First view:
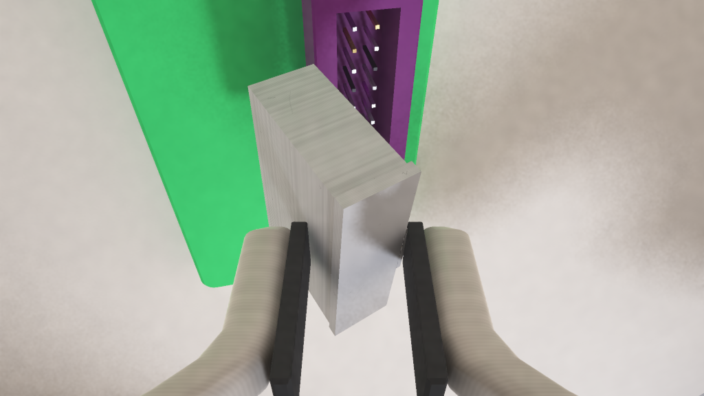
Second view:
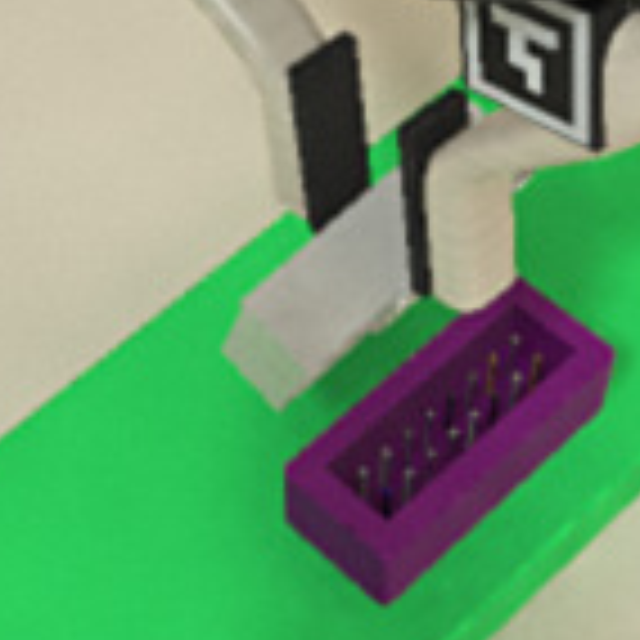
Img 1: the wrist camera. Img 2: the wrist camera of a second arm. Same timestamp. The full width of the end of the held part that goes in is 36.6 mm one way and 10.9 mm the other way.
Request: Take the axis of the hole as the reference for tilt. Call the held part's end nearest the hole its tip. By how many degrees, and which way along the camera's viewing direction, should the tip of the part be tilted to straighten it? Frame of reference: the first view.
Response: 12° away from the camera
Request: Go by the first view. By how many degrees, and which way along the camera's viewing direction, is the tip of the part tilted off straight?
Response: 12° toward the camera
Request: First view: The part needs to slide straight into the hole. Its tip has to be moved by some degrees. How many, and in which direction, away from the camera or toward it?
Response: 12 degrees, away from the camera.
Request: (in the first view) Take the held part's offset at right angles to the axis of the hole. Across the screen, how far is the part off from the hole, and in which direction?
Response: 17 mm to the left
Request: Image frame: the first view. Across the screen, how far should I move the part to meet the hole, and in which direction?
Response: 17 mm to the right
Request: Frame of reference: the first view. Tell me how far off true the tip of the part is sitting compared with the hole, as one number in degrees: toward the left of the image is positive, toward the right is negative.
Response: 18°
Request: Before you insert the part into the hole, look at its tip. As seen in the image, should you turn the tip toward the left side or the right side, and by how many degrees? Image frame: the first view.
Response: The right side, 18 degrees
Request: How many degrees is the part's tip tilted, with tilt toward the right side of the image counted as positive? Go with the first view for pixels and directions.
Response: -18°
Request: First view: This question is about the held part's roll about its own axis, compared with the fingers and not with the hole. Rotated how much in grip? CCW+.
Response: -4°
